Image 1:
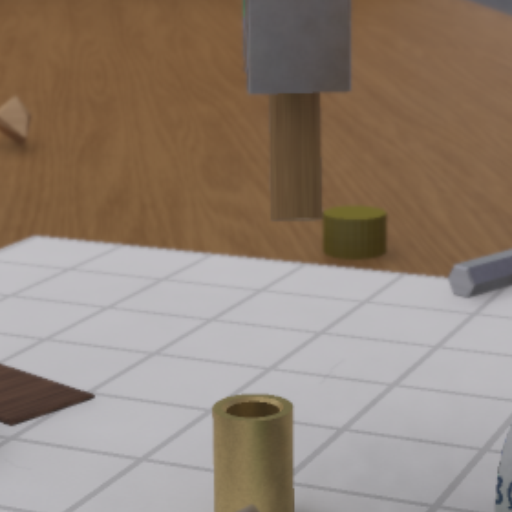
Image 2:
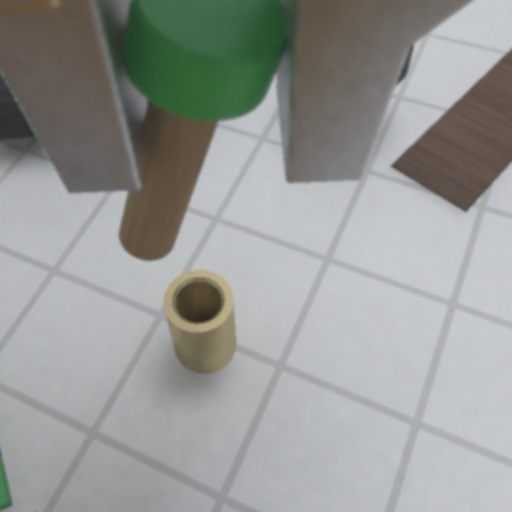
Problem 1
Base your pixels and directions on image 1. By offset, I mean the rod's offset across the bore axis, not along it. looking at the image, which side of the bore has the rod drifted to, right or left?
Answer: right
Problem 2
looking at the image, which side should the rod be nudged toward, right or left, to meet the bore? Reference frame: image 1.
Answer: left
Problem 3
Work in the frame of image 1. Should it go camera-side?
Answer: No.
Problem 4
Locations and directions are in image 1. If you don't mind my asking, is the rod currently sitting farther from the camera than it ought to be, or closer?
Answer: closer
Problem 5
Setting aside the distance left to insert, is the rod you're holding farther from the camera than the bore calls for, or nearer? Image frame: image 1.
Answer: Nearer
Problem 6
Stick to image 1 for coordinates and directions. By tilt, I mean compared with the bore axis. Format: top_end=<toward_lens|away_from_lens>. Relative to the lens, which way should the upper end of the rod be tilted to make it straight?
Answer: top_end=toward_lens
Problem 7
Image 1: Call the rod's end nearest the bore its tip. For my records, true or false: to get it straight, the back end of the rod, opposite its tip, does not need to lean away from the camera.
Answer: True
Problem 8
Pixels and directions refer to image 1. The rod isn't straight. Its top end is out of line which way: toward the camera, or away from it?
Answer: away
